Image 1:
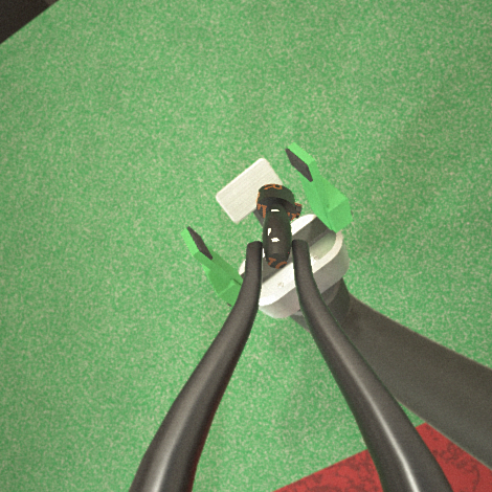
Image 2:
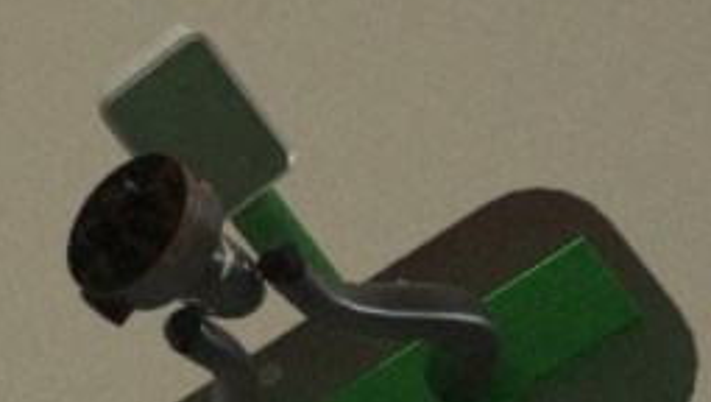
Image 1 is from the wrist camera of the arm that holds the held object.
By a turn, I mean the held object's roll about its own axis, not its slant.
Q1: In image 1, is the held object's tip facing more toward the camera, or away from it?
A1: Away

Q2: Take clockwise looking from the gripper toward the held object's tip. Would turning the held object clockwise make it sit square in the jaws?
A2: No

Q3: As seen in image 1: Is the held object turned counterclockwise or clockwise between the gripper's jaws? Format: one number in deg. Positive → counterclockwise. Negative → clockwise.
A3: -20

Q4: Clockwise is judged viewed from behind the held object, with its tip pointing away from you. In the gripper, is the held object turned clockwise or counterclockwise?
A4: Clockwise

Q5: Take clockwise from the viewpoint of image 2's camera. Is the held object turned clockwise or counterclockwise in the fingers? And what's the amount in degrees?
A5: 20° counterclockwise
